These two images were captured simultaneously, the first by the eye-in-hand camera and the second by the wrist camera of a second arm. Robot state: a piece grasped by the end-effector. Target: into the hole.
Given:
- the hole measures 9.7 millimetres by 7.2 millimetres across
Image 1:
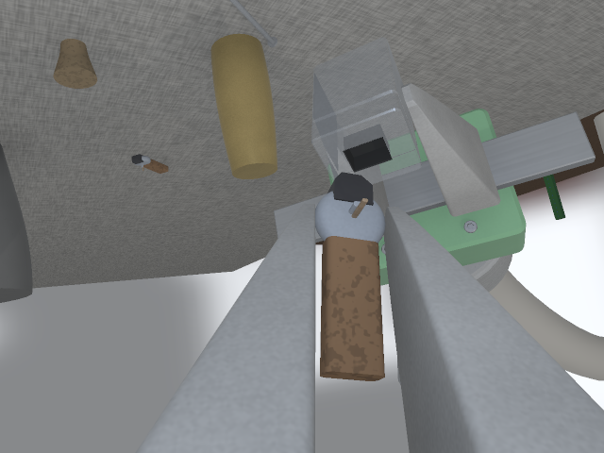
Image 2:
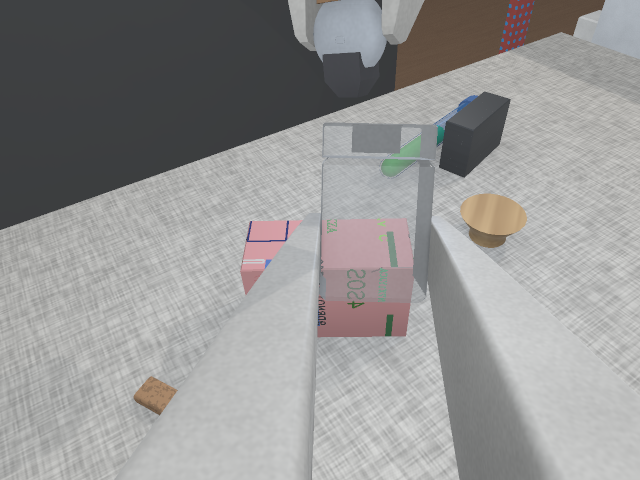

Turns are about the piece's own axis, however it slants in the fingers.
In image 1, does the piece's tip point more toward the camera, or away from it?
away

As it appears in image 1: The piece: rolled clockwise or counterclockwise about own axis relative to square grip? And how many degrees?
clockwise, 12°

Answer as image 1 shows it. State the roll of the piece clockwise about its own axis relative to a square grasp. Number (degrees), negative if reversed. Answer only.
12

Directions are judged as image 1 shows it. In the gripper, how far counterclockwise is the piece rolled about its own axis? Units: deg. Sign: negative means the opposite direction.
-12
